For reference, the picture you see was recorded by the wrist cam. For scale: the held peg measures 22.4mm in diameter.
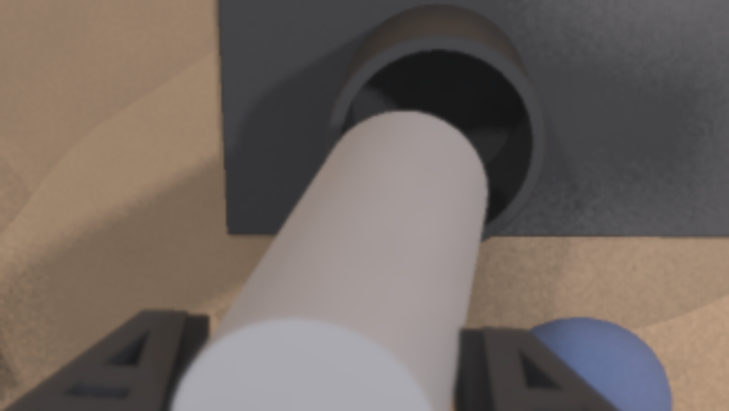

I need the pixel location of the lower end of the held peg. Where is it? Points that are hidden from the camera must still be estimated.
(403, 194)
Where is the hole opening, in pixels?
(435, 147)
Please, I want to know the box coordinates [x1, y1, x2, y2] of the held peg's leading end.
[322, 111, 486, 272]
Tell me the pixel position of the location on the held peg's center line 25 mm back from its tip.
(380, 251)
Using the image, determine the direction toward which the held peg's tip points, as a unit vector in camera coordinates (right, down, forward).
[0.20, -0.41, 0.89]
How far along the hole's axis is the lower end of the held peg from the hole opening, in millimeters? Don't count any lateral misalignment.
Hard to tell from nearly end-on: about 0 to 15 mm. A side view would help.
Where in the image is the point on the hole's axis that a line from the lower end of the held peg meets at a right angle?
(436, 165)
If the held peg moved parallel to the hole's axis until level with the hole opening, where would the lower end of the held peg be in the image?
(404, 174)
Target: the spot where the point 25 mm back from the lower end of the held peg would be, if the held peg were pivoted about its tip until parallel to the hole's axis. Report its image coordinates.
(399, 245)
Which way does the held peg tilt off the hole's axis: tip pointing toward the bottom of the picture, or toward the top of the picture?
Up
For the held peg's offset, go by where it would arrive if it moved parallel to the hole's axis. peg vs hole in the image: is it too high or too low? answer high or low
low
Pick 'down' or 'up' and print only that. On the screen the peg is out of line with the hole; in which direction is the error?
down
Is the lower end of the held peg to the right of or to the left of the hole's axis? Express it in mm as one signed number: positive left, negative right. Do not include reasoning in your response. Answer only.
4
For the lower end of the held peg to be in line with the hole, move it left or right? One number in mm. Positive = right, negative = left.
4
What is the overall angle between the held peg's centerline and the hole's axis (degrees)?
5
